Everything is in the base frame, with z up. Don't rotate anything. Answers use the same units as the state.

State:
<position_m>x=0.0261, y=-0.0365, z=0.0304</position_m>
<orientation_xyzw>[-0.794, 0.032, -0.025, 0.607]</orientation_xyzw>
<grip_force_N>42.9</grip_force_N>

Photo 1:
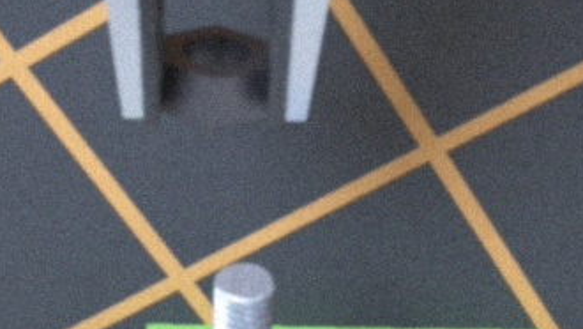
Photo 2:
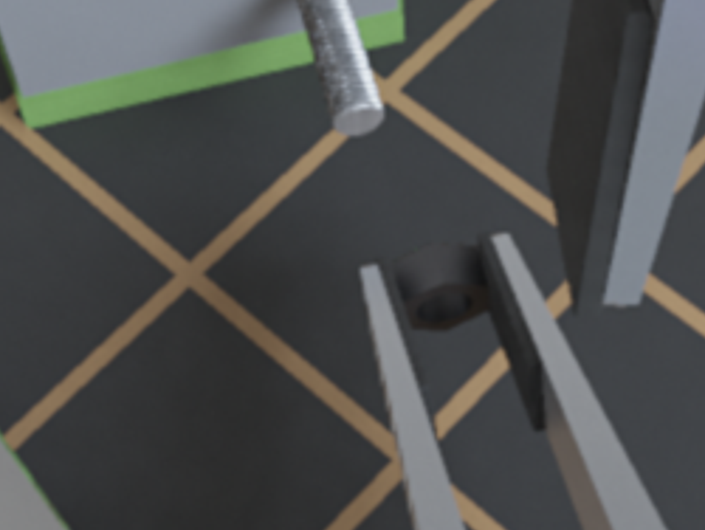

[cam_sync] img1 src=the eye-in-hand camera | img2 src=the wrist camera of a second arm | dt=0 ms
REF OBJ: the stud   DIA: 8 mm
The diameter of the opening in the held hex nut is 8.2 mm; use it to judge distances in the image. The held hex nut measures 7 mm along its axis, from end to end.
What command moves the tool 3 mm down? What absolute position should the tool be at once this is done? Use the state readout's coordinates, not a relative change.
x=0.0261, y=-0.0365, z=0.0274

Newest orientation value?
[-0.794, 0.032, -0.025, 0.607]
